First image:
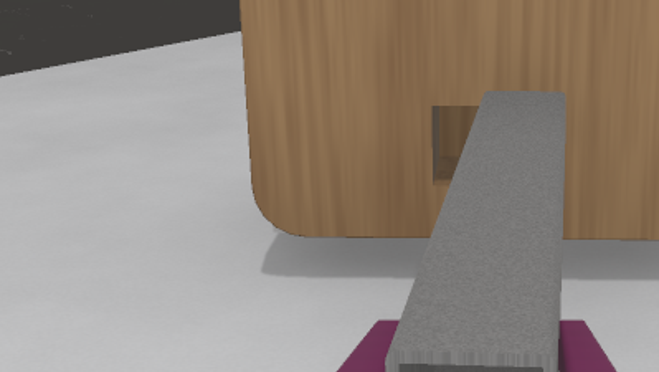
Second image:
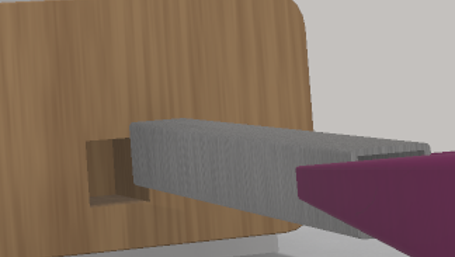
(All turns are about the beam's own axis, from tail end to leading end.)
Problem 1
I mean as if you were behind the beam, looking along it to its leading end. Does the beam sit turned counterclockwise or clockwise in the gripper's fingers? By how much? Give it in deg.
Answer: 0 degrees
